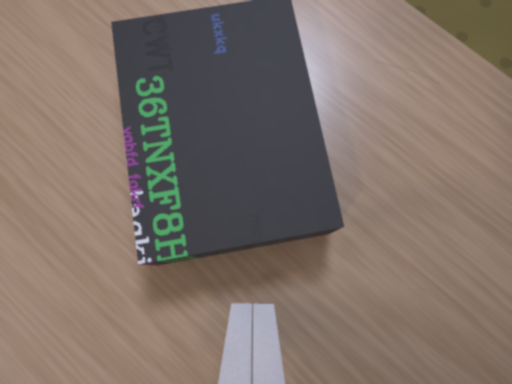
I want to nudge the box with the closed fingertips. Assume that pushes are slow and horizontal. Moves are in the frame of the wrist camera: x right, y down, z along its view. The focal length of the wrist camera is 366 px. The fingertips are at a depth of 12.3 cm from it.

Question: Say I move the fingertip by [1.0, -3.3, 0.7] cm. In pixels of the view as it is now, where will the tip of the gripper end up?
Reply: [281, 219]

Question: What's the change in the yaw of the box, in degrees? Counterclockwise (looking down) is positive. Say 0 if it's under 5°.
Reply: 9
